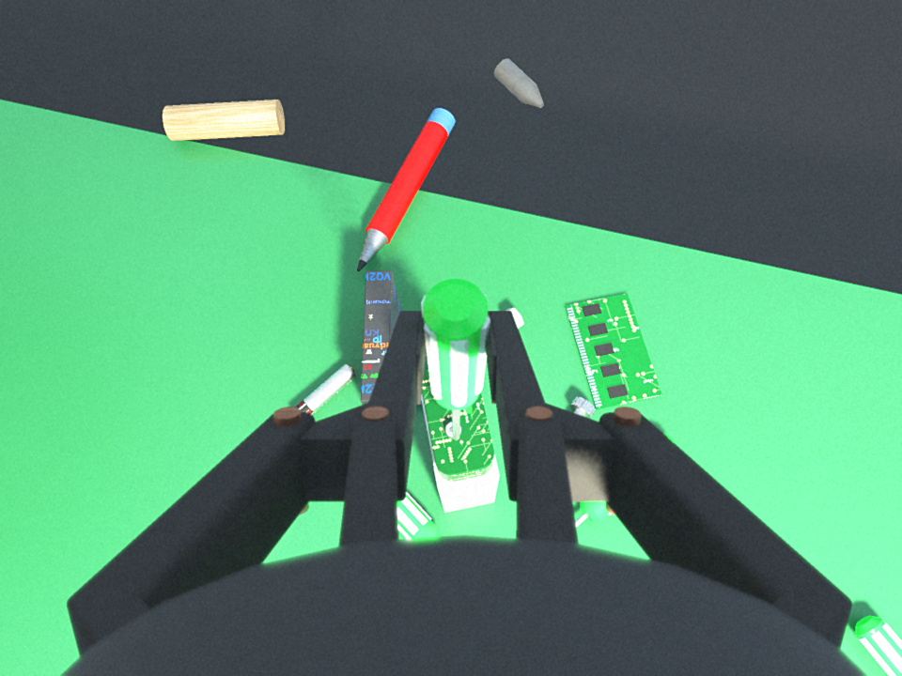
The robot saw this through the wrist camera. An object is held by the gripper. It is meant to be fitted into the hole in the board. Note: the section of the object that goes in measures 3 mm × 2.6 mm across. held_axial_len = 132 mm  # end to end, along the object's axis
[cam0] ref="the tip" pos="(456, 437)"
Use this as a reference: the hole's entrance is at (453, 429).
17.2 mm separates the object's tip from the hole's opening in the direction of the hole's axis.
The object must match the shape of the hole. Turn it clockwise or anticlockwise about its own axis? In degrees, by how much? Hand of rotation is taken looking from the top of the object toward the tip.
Hard to tell from this view: probably between 14° clockwise and 22° anticlockwise. I'd look again from closer, or from another side.
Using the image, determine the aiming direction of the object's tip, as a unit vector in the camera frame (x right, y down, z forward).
[0.01, 0.38, 0.92]
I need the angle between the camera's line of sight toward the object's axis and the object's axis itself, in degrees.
14°
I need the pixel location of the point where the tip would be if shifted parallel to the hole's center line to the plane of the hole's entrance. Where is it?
(457, 446)
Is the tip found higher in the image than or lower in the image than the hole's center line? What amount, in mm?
Lower, 7.7 mm
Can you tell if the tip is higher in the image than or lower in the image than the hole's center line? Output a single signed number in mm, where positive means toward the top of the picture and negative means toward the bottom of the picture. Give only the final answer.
-7.7
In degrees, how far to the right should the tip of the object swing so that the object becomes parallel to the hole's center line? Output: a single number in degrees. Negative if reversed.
1
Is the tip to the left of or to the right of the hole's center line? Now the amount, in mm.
Right, 1.7 mm
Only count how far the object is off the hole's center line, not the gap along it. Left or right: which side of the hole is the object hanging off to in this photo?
right
